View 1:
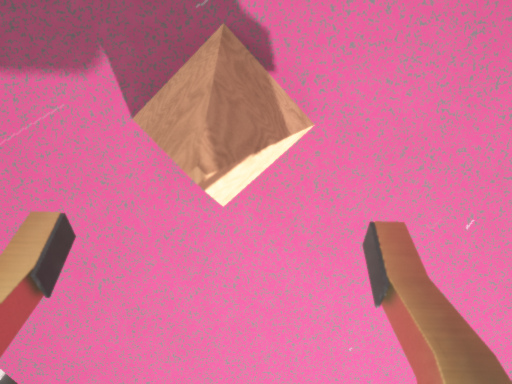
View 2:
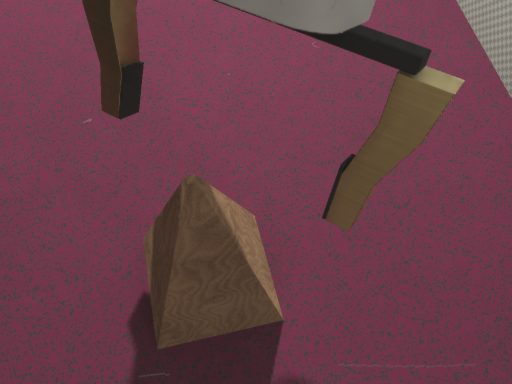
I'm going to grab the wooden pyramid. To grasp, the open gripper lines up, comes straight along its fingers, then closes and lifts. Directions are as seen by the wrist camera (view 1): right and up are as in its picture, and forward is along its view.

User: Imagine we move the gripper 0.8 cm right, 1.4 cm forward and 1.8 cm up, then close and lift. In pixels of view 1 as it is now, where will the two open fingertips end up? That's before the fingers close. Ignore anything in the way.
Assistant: [113, 168] and [379, 176]

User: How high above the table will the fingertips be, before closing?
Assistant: 4.1 cm

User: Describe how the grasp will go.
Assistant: It slips out as the fingers close.
